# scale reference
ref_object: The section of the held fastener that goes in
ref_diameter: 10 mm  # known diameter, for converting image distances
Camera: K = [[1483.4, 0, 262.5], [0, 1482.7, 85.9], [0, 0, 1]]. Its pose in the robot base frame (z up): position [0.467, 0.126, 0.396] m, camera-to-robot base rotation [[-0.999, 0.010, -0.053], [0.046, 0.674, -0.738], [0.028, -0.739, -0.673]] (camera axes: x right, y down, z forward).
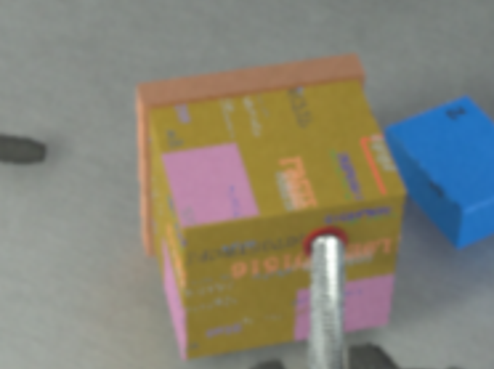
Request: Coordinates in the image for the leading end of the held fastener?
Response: [328, 247]
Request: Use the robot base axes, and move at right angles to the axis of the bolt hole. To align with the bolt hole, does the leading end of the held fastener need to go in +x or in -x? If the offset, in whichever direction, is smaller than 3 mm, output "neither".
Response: neither
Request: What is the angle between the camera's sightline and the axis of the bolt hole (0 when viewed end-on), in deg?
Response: 51.0
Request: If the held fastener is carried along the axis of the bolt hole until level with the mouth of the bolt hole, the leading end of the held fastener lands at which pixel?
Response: [324, 236]
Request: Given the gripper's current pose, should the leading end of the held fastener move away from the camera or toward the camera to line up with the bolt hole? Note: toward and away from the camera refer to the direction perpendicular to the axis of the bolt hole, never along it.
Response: Away
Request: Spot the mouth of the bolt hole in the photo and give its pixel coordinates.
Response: [325, 244]
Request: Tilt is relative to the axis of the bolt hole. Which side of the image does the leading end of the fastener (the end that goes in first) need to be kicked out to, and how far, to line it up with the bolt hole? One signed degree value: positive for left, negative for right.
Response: 15.6°
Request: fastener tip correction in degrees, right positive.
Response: -15.6
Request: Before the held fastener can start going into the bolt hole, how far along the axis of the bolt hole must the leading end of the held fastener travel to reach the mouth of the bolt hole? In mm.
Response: 4.4 mm
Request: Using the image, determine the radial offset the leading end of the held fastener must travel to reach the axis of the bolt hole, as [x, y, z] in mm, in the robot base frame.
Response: [-0.5, -0.1, -3.8]
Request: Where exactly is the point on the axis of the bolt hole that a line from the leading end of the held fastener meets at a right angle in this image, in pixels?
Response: [329, 255]
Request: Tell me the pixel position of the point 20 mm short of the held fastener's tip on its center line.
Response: [327, 298]
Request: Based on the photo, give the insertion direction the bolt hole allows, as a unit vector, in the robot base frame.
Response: [0.19, -0.98, 0.00]
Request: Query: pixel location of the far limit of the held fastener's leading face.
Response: [332, 257]
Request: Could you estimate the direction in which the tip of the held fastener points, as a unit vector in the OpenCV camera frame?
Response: [0.05, -0.67, 0.74]
